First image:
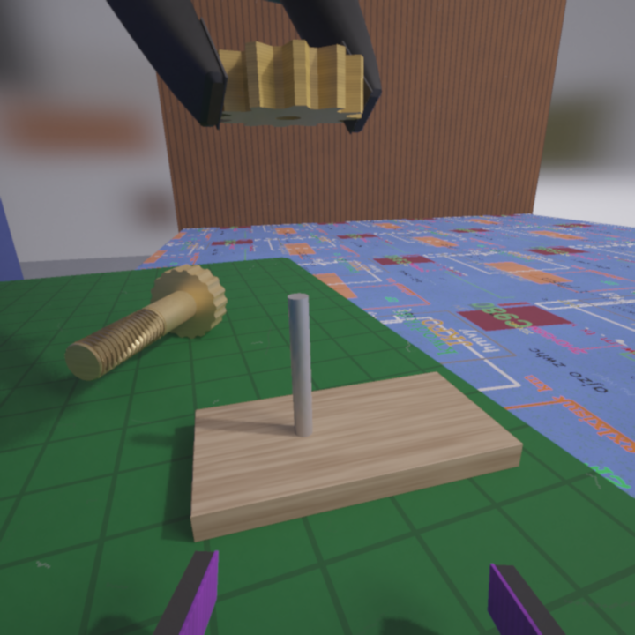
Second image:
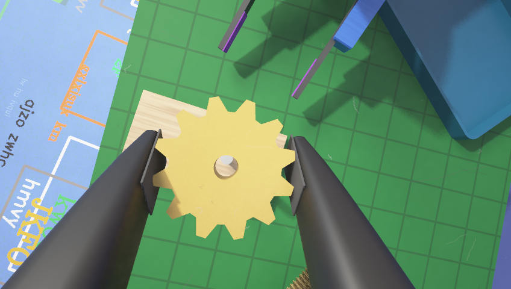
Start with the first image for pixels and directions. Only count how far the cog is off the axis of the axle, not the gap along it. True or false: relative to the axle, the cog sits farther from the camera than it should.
True
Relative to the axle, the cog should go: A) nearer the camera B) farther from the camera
A
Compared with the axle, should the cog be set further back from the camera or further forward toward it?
Further forward
